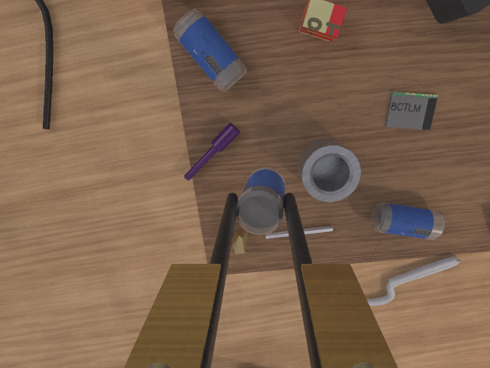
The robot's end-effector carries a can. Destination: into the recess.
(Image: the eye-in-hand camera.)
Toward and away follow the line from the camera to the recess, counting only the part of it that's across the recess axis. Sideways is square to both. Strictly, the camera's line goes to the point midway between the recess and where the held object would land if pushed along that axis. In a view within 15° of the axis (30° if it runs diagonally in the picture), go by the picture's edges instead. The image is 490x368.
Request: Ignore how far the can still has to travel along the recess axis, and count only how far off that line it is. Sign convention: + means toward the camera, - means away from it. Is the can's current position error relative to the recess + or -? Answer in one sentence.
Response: The error is +.
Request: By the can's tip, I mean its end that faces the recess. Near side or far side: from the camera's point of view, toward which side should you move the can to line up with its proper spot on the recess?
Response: Far side
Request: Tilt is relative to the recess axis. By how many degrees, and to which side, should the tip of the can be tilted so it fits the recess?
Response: 4.8° to the left
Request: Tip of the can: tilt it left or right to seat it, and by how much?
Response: Left by 4.8°
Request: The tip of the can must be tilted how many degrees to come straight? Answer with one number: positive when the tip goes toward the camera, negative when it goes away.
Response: +2.2°
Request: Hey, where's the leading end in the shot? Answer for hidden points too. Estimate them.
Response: (266, 184)
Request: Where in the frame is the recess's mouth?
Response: (331, 174)
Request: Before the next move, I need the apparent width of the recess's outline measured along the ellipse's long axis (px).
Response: 38
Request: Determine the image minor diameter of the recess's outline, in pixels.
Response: 35
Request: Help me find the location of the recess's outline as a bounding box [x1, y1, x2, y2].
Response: [312, 156, 350, 192]
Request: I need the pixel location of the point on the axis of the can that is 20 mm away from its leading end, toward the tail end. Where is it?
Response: (263, 195)
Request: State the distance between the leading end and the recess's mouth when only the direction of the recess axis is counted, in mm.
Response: 22.7
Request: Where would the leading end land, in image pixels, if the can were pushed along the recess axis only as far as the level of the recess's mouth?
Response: (265, 174)
